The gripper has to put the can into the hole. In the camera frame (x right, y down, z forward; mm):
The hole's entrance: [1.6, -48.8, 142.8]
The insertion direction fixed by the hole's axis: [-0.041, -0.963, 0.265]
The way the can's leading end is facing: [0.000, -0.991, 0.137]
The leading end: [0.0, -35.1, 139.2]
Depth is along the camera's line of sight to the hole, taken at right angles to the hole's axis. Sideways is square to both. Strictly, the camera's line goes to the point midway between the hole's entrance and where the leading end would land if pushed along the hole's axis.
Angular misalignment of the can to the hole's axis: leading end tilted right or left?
Right
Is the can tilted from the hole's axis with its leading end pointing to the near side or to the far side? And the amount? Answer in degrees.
7 degrees to the near side
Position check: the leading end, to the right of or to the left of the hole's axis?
Left
